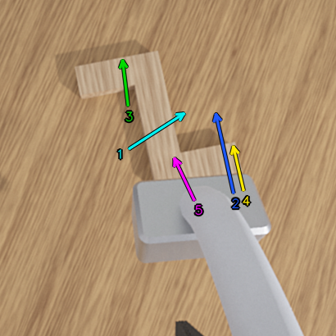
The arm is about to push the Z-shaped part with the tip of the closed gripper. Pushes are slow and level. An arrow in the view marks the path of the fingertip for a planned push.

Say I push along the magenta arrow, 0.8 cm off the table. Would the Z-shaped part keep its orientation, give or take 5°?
Yes
